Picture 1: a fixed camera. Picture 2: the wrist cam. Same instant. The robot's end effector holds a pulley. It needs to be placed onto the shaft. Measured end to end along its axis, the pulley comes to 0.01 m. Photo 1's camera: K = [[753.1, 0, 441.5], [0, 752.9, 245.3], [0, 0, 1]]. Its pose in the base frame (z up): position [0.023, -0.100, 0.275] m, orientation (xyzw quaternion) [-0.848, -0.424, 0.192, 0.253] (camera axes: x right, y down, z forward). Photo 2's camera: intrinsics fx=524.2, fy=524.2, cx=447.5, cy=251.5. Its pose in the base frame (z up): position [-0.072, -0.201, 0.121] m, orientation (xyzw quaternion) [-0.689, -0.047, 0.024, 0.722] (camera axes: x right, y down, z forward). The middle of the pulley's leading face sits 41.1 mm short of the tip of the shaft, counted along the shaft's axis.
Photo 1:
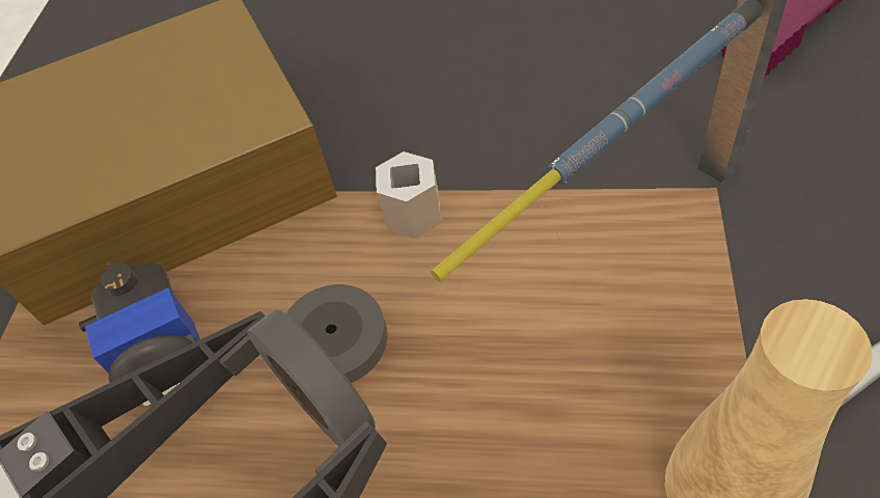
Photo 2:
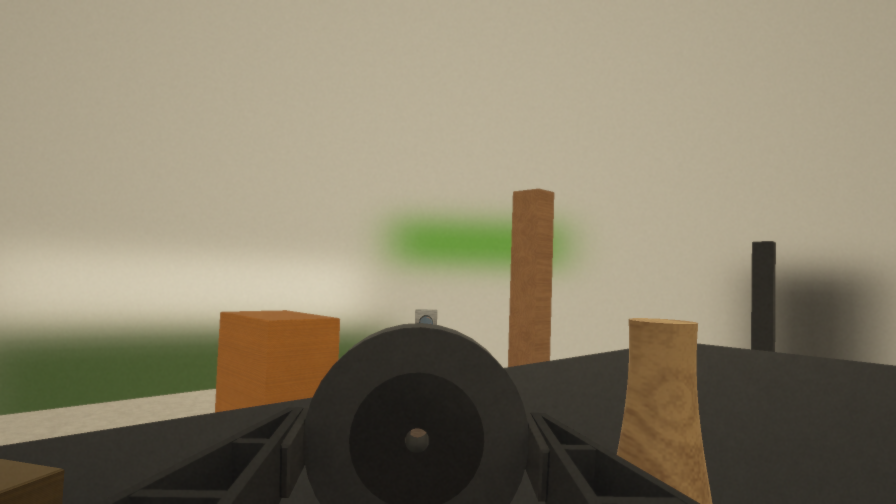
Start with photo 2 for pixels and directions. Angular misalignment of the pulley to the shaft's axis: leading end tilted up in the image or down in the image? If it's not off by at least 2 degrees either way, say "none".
none
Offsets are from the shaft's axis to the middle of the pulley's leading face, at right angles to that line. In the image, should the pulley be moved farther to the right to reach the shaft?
Yes
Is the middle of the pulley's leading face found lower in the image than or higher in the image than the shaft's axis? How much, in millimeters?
Lower, 4.4 mm
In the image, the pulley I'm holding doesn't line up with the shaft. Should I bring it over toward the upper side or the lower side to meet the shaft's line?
upper
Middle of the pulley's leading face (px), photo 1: (325, 368)
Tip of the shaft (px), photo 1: (435, 276)
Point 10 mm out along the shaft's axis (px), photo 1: (410, 297)
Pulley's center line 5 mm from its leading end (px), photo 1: (311, 380)
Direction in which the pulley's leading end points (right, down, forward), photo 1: [0.72, -0.60, 0.34]
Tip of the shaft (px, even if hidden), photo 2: (428, 370)
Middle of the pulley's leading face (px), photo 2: (417, 426)
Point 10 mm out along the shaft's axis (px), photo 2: (429, 377)
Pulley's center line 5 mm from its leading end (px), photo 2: (417, 433)
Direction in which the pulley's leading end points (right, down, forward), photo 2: [-0.05, 0.04, 1.00]
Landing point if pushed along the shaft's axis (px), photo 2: (419, 385)
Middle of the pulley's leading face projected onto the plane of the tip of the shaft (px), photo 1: (431, 279)
